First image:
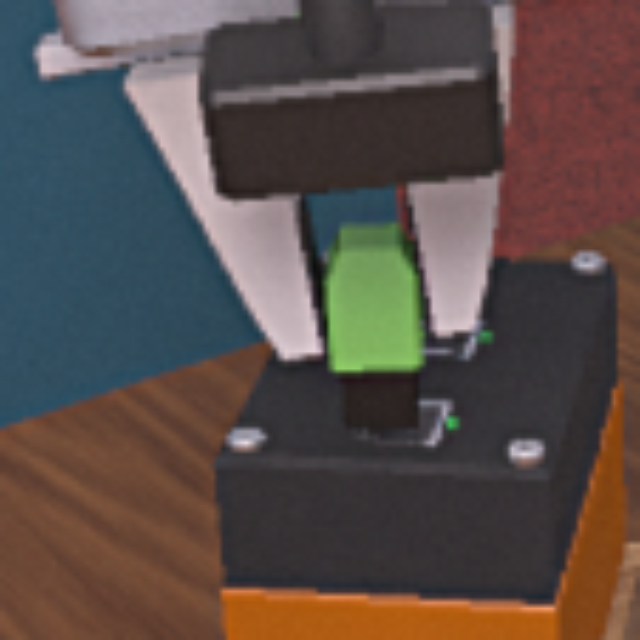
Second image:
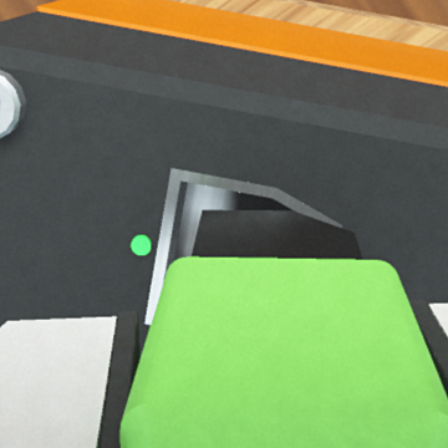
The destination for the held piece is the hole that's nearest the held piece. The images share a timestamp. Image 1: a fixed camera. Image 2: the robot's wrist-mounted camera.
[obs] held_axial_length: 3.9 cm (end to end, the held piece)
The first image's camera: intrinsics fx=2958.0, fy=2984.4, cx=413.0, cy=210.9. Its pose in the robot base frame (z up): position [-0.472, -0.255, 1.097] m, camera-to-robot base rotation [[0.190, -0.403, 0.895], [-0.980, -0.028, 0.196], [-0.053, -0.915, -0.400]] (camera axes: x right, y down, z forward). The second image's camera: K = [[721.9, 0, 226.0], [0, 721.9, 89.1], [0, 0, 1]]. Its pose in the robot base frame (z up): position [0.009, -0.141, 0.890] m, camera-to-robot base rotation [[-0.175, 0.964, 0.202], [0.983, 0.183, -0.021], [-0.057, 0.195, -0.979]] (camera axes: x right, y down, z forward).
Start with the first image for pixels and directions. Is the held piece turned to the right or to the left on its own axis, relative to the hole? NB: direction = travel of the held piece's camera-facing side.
right
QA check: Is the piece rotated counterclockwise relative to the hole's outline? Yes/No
Yes
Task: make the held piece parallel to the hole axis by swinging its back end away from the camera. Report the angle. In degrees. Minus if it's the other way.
0
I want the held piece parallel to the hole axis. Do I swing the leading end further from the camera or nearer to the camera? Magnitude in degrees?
0 degrees
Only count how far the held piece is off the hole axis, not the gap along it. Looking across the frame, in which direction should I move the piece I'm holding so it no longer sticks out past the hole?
To the right.
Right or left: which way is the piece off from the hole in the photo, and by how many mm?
Left, 3.4 mm
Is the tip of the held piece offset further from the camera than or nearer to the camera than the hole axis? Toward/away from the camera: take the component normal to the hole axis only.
further
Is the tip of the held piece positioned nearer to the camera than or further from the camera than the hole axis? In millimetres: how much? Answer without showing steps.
further, 0.9 mm
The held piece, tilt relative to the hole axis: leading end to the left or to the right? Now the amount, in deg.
0 degrees
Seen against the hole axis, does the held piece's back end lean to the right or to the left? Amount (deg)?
0 degrees
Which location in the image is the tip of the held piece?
(382,415)
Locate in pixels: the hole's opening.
(399,422)
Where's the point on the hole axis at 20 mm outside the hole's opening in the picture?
(394,332)
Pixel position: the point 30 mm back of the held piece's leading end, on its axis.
(372,278)
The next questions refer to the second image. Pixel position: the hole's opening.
(243,263)
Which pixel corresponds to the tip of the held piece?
(277,277)
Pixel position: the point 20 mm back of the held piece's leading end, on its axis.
(282,402)
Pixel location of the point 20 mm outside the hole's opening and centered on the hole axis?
(234,380)
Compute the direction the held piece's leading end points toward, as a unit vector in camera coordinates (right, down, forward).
[0.05, -0.20, 0.98]
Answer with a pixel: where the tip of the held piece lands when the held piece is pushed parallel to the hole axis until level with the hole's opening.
(277,271)
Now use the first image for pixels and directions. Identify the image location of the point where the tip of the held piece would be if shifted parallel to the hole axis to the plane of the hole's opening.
(382,421)
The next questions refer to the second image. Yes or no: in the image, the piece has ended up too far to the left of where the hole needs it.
No
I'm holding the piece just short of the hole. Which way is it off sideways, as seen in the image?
Right.
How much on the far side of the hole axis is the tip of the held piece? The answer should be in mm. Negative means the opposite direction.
+0.6
